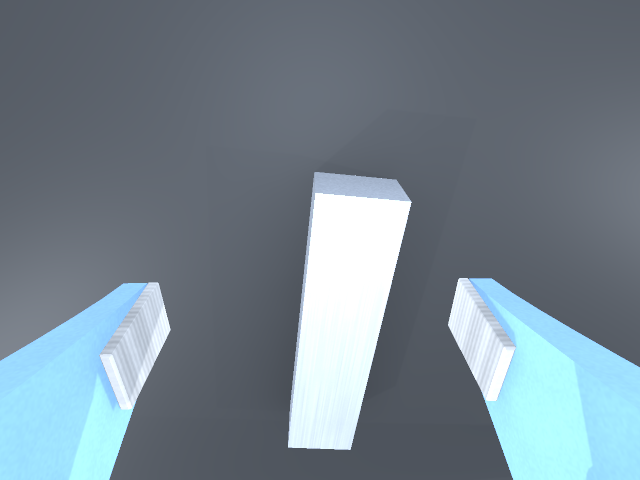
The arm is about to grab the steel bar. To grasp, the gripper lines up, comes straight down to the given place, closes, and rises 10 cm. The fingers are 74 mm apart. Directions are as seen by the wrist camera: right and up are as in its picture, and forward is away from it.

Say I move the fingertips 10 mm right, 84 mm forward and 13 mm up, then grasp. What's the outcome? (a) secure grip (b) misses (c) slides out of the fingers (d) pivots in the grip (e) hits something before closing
d

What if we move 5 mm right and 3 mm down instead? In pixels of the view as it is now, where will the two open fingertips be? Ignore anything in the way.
(185, 319) and (471, 315)

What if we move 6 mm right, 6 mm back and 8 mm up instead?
(178, 276) and (483, 272)
